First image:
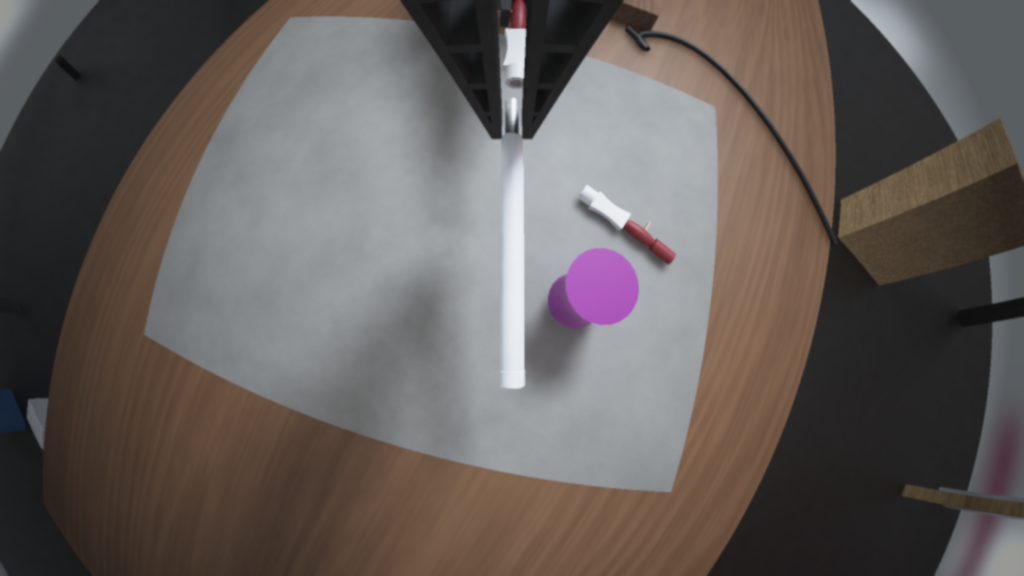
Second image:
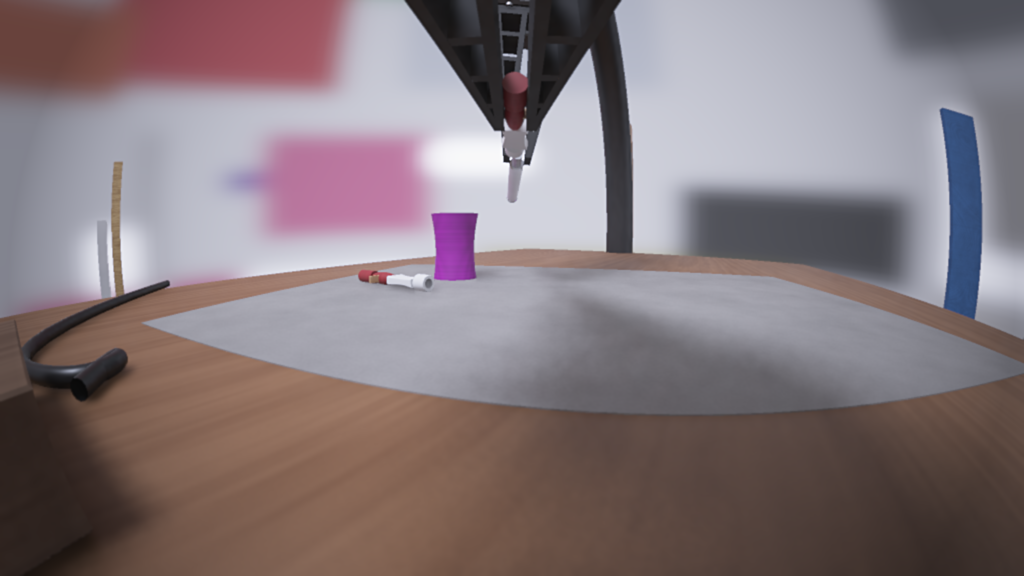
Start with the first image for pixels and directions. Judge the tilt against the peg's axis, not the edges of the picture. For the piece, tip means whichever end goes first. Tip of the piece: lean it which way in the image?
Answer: Right

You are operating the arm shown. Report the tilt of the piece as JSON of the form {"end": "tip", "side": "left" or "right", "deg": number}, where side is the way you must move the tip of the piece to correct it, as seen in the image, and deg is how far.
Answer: {"end": "tip", "side": "right", "deg": 2}

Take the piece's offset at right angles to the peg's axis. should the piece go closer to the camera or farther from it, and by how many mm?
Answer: closer to the camera, 1.3 mm

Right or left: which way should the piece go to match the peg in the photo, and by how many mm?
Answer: Left, 2.0 mm
